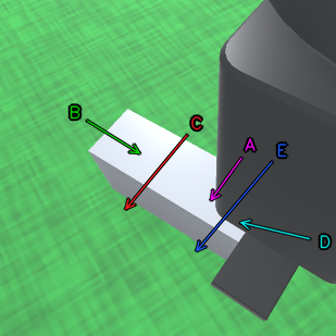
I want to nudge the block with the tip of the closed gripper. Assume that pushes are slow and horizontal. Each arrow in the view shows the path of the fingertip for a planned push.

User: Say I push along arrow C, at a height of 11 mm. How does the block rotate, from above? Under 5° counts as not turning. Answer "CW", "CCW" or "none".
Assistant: CCW
